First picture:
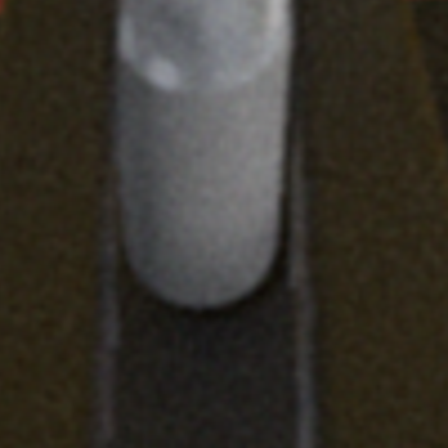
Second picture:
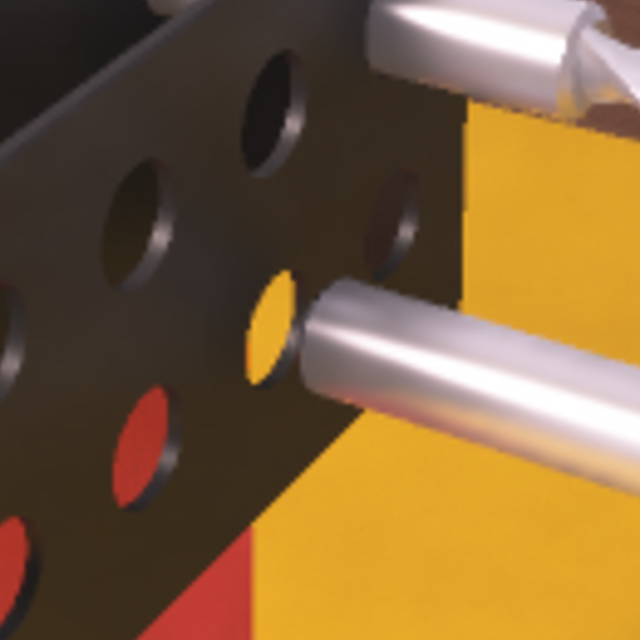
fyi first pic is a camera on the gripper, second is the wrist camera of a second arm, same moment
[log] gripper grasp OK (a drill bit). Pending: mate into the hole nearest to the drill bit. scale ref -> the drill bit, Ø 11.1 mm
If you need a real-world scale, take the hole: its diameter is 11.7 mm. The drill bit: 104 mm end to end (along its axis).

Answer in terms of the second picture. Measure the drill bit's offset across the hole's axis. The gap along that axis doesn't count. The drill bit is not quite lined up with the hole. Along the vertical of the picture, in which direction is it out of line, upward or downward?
Upward
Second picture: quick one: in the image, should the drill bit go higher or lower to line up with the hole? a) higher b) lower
b
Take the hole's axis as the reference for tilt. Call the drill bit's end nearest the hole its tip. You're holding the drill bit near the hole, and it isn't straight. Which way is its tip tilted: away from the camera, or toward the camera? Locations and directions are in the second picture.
away
